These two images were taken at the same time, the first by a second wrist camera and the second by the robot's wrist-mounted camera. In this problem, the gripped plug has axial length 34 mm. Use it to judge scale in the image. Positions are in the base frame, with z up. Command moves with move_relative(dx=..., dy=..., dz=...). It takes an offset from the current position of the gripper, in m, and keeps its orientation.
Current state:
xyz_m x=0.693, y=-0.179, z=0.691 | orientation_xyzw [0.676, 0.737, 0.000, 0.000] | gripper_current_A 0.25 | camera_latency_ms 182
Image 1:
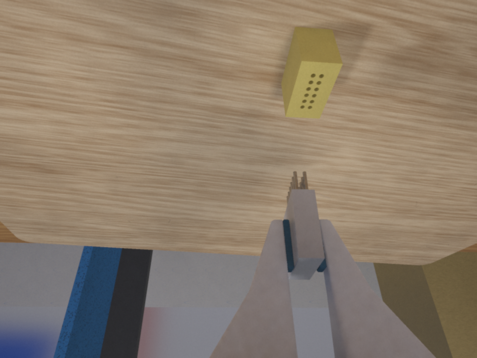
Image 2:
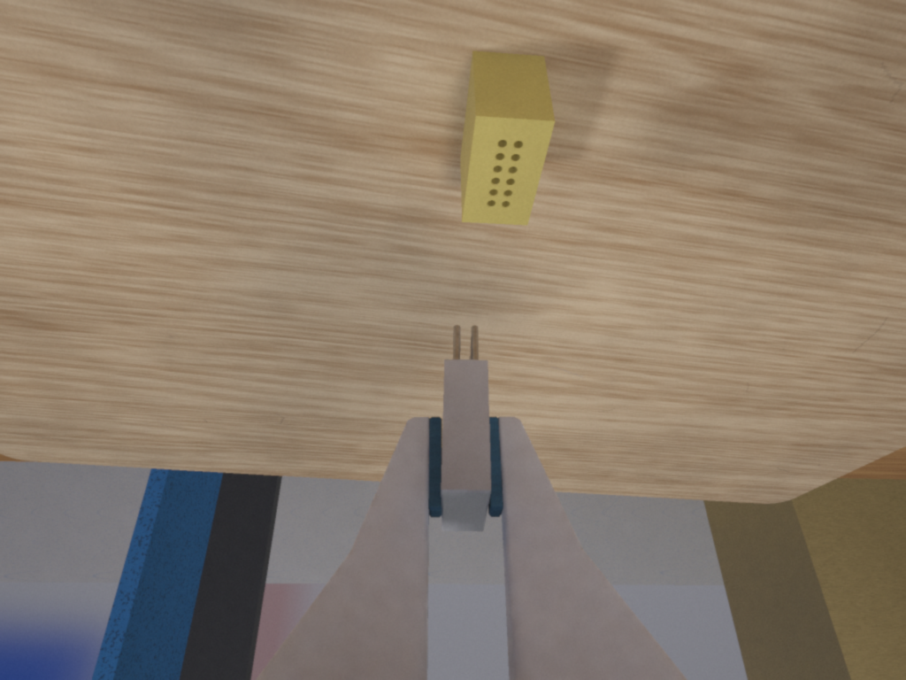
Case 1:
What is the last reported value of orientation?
[0.676, 0.737, 0.000, 0.000]
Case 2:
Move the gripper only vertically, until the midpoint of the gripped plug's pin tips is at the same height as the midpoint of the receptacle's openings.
move_relative(dx=0.000, dy=0.000, dz=-0.041)
